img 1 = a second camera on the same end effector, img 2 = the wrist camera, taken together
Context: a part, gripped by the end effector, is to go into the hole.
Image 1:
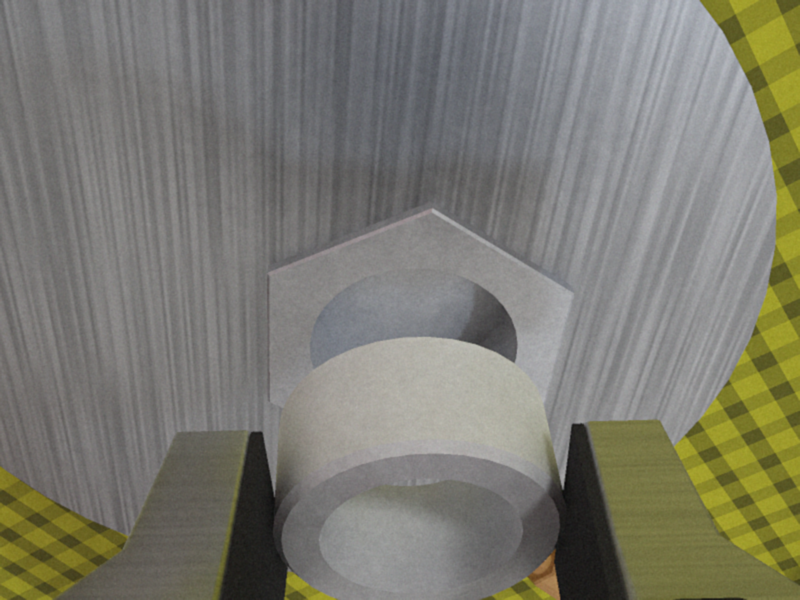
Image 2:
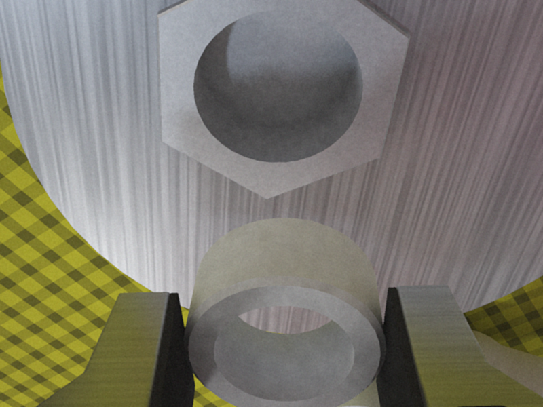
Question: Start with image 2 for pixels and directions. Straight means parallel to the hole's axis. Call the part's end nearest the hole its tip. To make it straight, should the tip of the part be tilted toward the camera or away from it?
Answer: The tip should be tilted 4° toward the camera.
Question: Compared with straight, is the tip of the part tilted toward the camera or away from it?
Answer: The tip is tilted 4° away from the camera.
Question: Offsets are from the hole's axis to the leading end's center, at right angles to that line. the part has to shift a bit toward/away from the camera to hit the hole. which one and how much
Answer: toward, 18.6 mm
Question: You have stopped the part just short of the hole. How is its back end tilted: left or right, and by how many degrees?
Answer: Left, 3°
